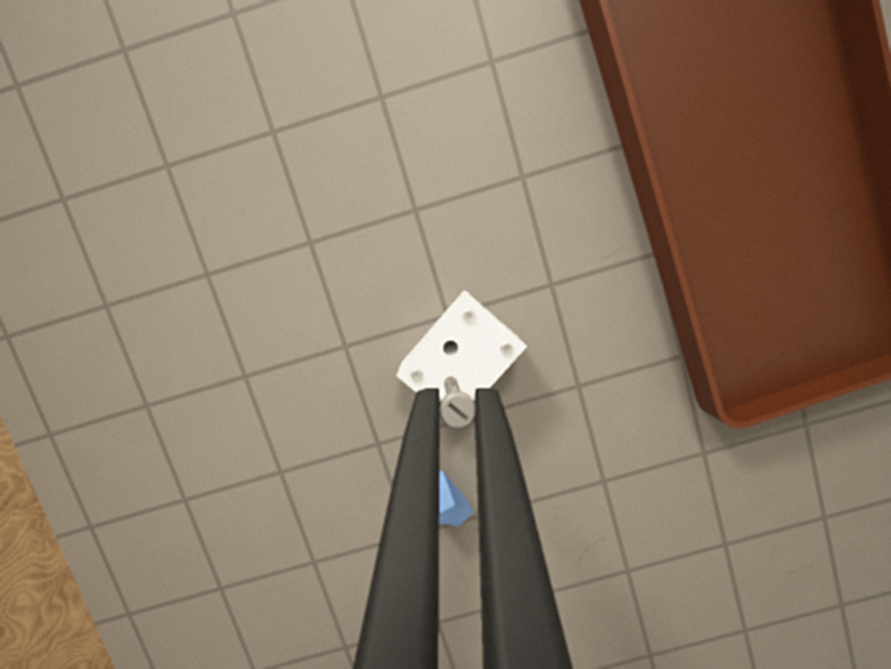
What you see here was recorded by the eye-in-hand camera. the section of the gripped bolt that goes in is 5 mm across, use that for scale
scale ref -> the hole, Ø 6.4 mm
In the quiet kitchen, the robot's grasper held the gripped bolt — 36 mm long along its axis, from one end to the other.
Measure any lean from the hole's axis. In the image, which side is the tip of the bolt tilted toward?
Left
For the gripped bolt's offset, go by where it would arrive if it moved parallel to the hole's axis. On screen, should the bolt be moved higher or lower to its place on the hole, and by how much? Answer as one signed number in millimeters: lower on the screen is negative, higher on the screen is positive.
+6.7 mm
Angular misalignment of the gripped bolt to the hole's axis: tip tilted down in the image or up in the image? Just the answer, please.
down
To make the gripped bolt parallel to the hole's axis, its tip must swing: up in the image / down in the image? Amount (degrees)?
up, 2°
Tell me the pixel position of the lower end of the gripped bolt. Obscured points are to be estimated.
[450, 382]
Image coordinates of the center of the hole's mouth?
[450, 348]
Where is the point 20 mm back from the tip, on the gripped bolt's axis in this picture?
[454, 397]
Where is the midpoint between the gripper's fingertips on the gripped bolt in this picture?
[457, 395]
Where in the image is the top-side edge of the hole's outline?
[450, 339]
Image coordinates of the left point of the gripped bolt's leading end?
[443, 383]
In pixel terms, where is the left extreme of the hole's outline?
[442, 348]
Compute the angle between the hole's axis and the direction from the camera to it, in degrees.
10°
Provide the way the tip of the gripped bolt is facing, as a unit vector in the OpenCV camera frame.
[-0.04, -0.11, 0.99]
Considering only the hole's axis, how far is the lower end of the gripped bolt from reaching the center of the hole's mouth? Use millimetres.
Can't tell exactly from nearly end-on: probably 18 to 38 mm. A look from the side would settle it.
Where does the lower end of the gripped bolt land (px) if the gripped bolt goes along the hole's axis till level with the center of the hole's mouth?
[450, 364]
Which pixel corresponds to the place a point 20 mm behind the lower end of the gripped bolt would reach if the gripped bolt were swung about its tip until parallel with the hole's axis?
[451, 399]
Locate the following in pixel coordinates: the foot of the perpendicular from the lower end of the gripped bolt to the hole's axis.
[451, 363]
